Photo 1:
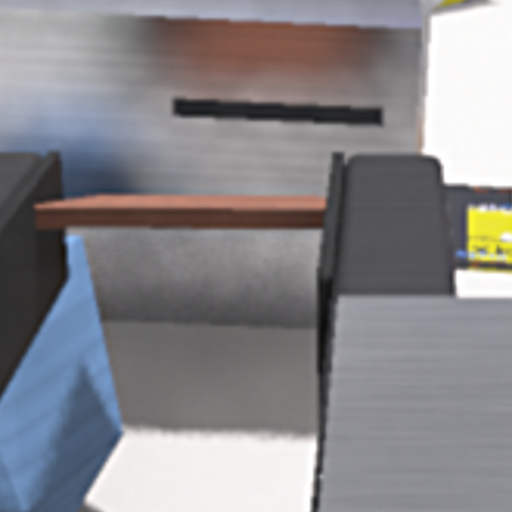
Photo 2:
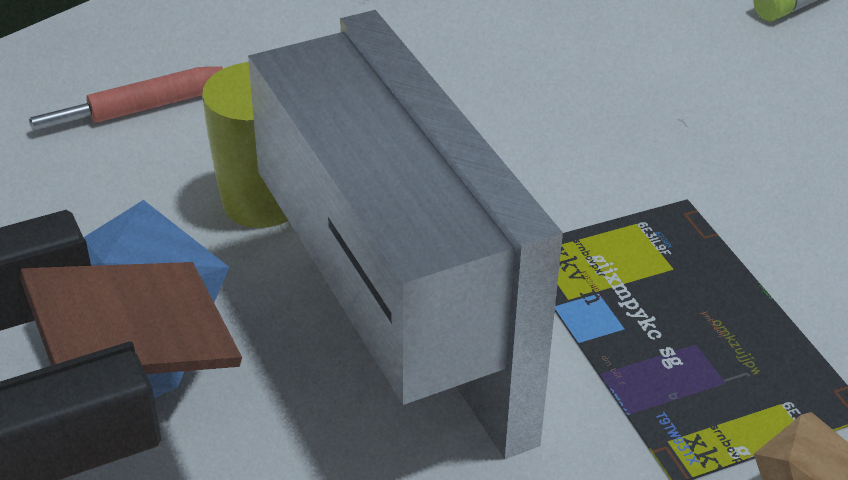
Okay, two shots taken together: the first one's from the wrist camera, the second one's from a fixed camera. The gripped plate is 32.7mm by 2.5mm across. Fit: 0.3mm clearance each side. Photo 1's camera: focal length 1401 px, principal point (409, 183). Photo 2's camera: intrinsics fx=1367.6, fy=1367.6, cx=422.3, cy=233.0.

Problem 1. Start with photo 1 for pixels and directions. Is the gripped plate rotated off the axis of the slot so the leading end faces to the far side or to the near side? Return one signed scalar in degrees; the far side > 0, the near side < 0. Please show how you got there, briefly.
Leading end at (223, 204)
30 mm back along its center line: (189, 214)
If it were straight, that would be at (195, 290)
The difference has a component of 66.3 px to the near side
At about 7.85 px/mm, that's 66.3 / 7.85 = 8.4 mm
Its tail end leans asin(8.4 / 30) = 16° that way, so its leading end points to the far side
So: +16
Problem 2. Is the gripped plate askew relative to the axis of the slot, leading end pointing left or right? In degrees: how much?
Right, 6°
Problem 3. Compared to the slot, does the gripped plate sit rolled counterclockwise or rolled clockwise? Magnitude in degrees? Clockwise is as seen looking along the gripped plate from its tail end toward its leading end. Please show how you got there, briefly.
Across its leading end, its midline runs from (223, 213) to (223, 195)
Matched to the slot, that would run from (223, 213) to (224, 195)
So it's rolled about 2° counterclockwise
So: Counterclockwise, 2°
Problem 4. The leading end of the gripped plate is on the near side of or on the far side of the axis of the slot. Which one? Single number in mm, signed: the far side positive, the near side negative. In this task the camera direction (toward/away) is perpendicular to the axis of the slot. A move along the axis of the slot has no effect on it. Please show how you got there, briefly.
Photo 1: leading end at (223, 204), slot at (278, 112)
Photo 2: leading end at (216, 312), slot at (358, 268)
Let g be the gap along the axis, d the offset away from photo 1's camera, and s the offset to the right in photo 1
s ≈ -3.6 mm
In photo 1 it looks 14.3 mm out along the axis: 0.29 g + 0.96 d + 0.03 s = 14.3
In photo 2 it looks 31.1 mm out along the axis: 0.96 g + 0.25 d - 0.14 s = 31.1
Solving: g = 30.3 mm, d = 5.8 mm
So: +5.8
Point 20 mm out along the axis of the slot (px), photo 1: (267, 150)
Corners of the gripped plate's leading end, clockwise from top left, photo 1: (105, 194), (341, 196), (341, 214), (105, 212)
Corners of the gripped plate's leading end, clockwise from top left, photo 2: (193, 261), (242, 357), (240, 366), (191, 271)
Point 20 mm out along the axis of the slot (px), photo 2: (270, 296)
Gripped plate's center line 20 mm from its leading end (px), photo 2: (122, 317)
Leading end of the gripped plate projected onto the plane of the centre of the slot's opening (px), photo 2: (349, 270)
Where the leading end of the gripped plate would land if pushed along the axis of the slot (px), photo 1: (245, 140)
